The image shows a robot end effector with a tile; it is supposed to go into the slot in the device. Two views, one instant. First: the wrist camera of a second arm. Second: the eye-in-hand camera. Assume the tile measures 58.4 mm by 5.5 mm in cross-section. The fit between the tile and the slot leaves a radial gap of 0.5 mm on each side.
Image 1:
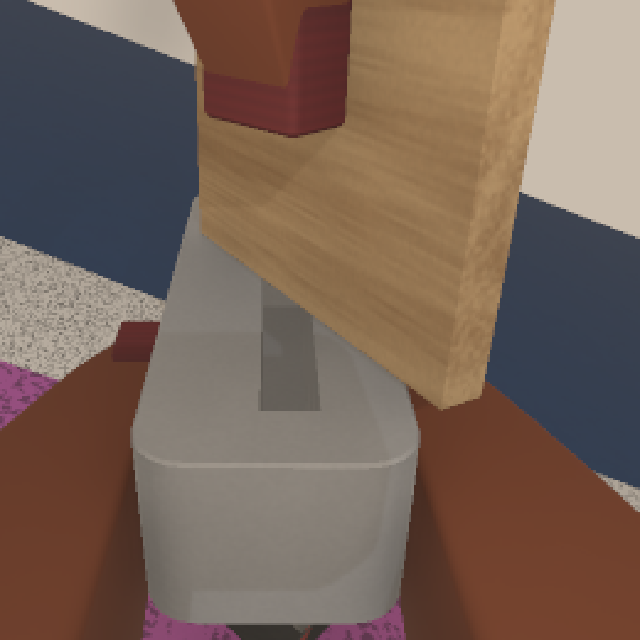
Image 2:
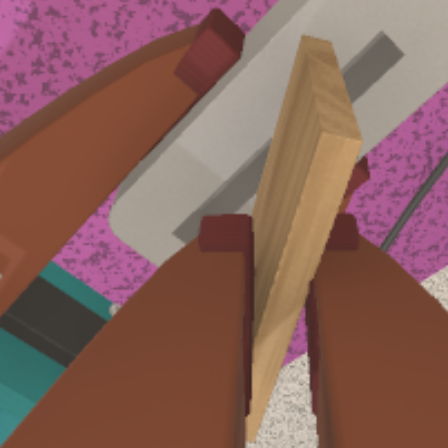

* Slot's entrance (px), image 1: (285, 290)
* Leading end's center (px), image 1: (312, 298)
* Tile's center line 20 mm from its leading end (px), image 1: (319, 146)
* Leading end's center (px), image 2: (274, 179)
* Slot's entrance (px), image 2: (278, 151)
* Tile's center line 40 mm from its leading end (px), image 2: (281, 300)
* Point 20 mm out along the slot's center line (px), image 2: (280, 200)
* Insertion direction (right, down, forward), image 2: [0.01, -0.57, 0.82]
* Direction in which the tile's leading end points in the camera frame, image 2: [-0.02, -0.57, 0.82]
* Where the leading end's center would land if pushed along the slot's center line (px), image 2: (274, 177)
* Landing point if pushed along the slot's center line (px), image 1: (311, 305)

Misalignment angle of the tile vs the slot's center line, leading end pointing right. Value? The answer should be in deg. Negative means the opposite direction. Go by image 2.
-1

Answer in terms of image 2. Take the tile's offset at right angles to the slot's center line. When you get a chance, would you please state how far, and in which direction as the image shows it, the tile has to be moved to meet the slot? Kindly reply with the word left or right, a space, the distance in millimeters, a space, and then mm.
right 1 mm

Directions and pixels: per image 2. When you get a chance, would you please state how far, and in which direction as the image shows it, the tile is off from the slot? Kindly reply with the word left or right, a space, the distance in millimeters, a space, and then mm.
left 1 mm

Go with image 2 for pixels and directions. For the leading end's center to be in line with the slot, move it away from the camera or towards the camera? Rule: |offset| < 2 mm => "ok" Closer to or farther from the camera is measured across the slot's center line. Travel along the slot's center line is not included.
Towards

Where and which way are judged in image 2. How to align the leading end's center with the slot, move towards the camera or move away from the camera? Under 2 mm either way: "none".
Towards

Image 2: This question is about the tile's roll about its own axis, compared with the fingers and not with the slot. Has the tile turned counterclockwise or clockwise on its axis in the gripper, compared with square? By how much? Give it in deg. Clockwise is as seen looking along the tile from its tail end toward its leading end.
Clockwise, 15°

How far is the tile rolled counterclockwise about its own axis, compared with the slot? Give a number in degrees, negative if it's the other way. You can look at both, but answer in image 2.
29

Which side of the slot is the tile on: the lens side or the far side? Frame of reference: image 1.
the lens side

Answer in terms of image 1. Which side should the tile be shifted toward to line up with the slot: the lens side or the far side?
the far side
